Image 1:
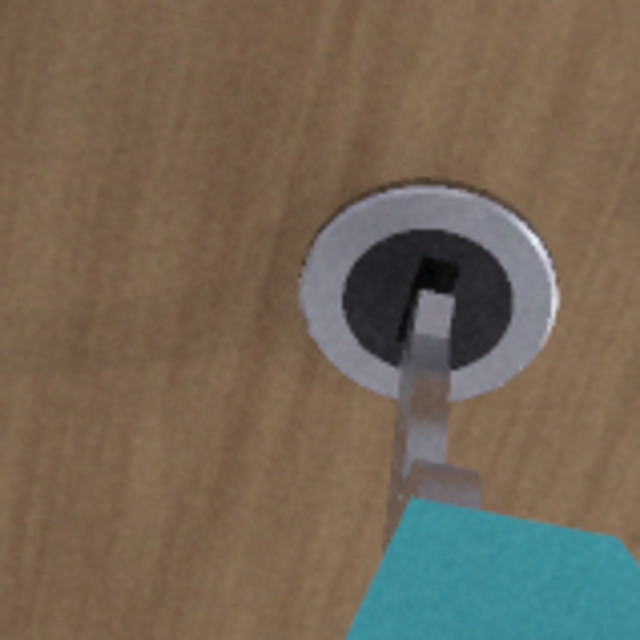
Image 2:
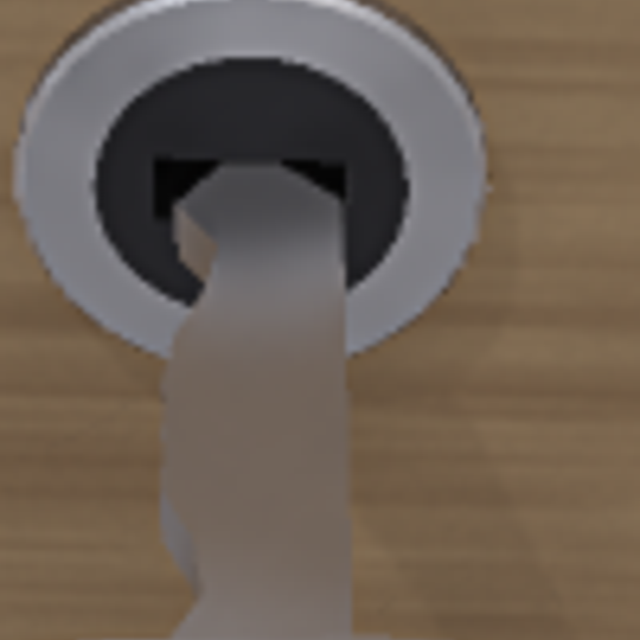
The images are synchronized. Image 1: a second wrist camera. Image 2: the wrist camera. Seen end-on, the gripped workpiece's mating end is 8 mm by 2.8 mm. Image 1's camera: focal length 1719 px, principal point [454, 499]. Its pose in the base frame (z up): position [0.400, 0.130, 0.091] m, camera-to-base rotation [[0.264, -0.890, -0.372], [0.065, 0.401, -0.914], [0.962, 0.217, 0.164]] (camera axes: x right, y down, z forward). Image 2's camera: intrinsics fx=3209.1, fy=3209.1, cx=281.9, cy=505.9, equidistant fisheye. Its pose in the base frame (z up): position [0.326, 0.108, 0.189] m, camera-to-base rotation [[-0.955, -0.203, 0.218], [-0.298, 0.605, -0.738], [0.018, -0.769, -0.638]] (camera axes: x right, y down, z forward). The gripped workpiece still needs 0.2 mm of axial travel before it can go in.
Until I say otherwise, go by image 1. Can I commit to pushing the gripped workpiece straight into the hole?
Not yet. Twist the gripped workpiece 2° clockwise, as seen from its tail end. Then push it straight in.
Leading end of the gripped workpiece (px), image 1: [430, 305]
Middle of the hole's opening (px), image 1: [428, 303]
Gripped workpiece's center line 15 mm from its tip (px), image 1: [421, 416]
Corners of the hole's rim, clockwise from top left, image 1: [422, 254], [462, 264], [433, 349], [395, 340]
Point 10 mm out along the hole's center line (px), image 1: [424, 374]
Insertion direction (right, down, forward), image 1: [0.01, -0.64, 0.77]
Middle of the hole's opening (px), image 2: [251, 190]
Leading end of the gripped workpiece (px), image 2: [251, 189]
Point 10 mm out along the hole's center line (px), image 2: [246, 324]
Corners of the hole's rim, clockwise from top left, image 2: [154, 157], [348, 161], [346, 223], [154, 219]
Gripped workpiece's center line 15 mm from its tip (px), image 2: [248, 401]
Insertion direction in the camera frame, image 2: [0.01, -0.64, 0.77]
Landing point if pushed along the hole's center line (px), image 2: [251, 186]
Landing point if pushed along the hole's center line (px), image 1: [430, 303]

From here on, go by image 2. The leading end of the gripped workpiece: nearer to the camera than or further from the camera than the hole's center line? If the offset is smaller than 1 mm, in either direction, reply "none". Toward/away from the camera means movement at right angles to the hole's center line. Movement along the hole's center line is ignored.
none
